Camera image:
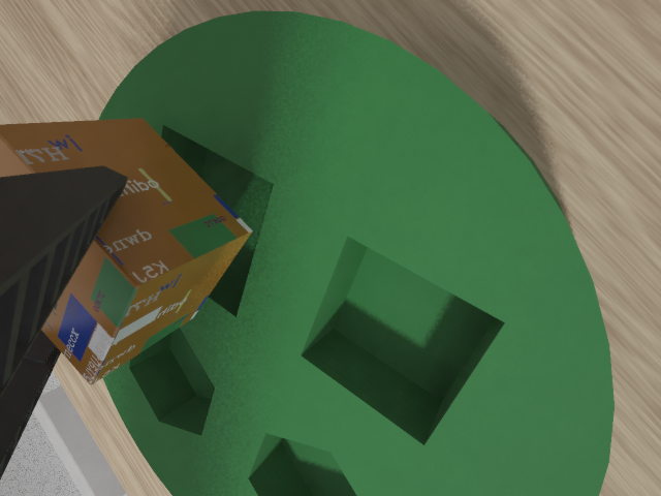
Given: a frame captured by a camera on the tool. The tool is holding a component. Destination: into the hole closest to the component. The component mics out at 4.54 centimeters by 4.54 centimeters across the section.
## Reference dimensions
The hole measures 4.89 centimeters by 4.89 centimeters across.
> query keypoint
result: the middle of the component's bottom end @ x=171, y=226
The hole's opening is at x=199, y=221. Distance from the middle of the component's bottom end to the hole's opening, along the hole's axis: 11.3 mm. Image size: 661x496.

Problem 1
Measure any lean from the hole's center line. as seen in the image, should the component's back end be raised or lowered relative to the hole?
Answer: it should be raised.
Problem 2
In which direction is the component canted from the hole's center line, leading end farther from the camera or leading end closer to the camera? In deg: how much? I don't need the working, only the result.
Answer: 1° farther
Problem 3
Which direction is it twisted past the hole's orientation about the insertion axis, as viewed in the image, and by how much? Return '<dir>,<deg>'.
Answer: clockwise,21
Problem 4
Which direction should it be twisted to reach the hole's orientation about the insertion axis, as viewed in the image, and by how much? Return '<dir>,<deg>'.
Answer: counterclockwise,21
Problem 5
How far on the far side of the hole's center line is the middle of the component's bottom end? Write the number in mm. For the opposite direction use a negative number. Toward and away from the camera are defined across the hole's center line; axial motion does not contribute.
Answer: -0.1
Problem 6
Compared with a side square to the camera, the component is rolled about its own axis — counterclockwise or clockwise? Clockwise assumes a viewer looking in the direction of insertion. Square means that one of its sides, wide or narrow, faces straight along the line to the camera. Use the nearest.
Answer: counterclockwise
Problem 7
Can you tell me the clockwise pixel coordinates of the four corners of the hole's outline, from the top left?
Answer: x=162, y=124, x=273, y=184, x=236, y=317, x=145, y=249
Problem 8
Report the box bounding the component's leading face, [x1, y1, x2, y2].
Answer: [107, 117, 253, 317]
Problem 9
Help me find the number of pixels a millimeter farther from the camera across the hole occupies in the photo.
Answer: 2.0
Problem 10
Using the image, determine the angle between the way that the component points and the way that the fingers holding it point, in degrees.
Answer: 32
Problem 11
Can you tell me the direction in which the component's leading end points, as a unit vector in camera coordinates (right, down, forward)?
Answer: [0.44, -0.34, 0.83]
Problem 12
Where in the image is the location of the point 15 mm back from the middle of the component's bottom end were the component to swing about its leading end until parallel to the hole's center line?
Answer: x=124, y=235
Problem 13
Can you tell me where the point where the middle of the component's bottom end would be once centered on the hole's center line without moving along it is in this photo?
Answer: x=171, y=227
